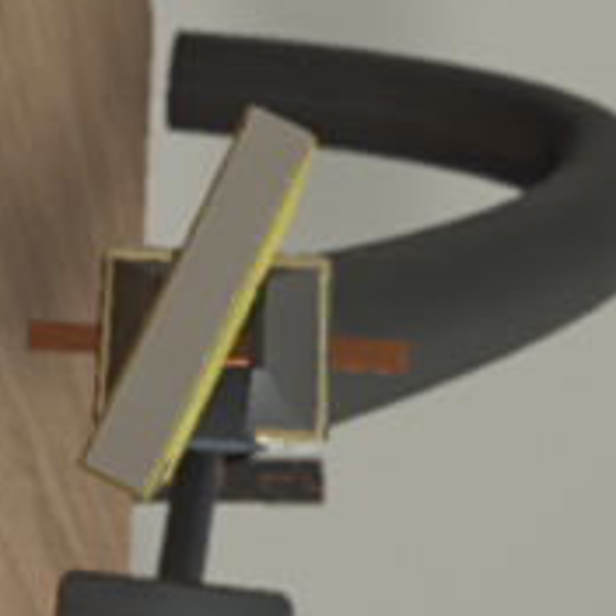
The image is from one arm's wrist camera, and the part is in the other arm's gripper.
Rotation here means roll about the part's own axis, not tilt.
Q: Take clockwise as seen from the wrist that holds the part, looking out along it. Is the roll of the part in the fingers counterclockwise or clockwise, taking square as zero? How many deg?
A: counterclockwise, 23°
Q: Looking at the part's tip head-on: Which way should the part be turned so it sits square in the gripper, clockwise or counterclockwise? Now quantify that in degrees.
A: counterclockwise, 23°
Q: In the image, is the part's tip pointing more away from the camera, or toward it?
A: toward
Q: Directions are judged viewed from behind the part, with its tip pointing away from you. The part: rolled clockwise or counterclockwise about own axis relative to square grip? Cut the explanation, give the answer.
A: counterclockwise
